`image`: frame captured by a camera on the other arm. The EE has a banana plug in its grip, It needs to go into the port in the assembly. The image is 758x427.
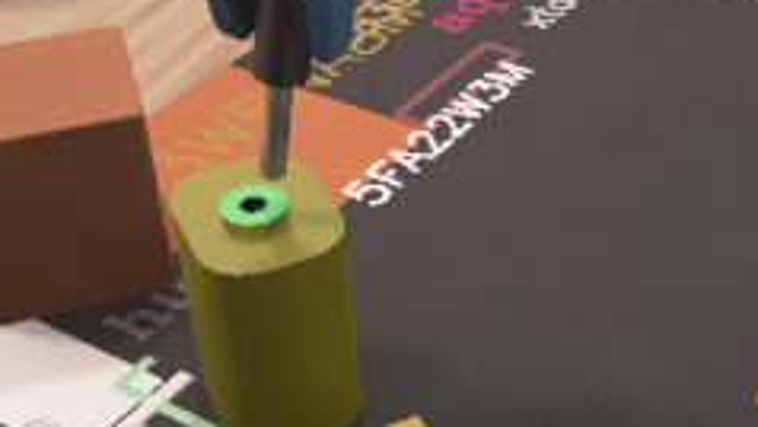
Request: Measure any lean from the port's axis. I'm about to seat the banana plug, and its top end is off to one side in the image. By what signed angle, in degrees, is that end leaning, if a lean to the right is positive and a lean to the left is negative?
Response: 10°

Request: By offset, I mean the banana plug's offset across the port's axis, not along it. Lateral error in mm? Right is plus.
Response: 3.5 mm
